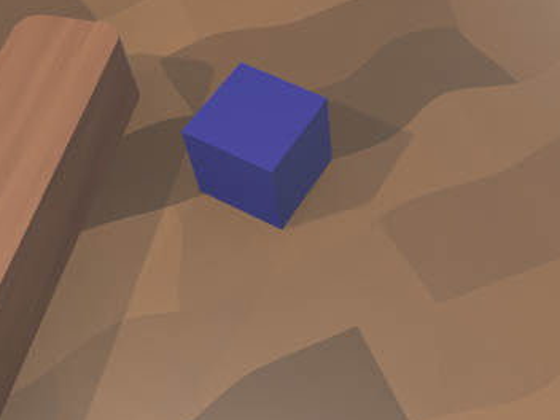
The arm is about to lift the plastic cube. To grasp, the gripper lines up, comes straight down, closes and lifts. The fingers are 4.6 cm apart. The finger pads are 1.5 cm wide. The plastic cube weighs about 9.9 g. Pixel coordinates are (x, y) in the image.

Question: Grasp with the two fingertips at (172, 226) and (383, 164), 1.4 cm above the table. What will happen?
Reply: It slips out as the fingers close.
